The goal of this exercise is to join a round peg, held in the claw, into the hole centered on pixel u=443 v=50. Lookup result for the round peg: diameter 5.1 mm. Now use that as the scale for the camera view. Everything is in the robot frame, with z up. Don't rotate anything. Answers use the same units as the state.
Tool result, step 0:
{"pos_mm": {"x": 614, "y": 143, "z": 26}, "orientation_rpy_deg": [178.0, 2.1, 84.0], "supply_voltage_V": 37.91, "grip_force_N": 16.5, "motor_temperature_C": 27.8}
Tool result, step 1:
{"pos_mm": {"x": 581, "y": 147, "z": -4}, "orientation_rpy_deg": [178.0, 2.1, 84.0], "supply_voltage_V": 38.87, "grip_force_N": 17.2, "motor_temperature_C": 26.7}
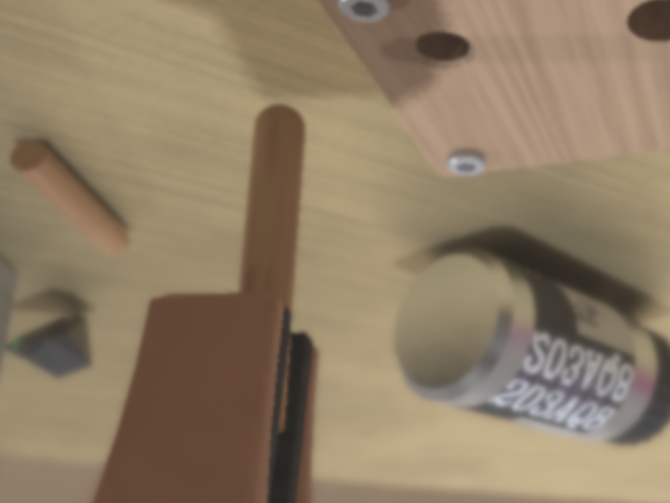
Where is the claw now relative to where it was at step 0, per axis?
{"x": -33, "y": 4, "z": -30}
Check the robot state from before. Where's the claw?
{"x": 581, "y": 147, "z": -4}
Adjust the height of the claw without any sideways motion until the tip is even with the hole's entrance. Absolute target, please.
{"x": 581, "y": 147, "z": -11}
